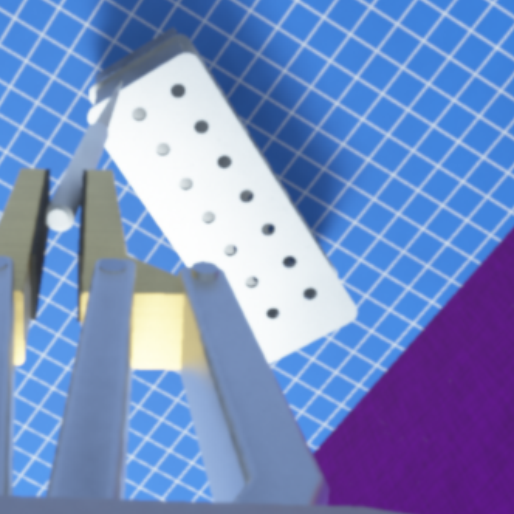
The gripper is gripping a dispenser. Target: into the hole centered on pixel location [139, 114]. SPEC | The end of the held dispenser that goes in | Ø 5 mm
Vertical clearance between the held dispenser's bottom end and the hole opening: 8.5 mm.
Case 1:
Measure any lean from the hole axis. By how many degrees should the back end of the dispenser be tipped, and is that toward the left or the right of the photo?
9°, toward the right.

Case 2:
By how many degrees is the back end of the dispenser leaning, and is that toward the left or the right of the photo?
9°, toward the left.

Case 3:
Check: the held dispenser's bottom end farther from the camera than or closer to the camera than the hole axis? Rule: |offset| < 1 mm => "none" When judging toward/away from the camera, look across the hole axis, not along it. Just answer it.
closer

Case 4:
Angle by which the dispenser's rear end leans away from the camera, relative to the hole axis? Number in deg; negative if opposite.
-1

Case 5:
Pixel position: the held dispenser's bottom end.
[121, 82]

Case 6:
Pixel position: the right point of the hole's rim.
[147, 113]

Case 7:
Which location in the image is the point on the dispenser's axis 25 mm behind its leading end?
[110, 106]

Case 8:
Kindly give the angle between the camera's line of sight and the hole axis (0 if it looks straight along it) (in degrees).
20

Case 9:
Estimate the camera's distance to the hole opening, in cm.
28.1 cm

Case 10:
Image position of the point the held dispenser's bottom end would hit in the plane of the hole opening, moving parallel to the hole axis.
[120, 75]

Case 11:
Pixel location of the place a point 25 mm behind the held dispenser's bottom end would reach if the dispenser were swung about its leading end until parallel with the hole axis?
[123, 106]

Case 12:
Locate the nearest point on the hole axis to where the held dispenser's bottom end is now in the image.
[140, 122]
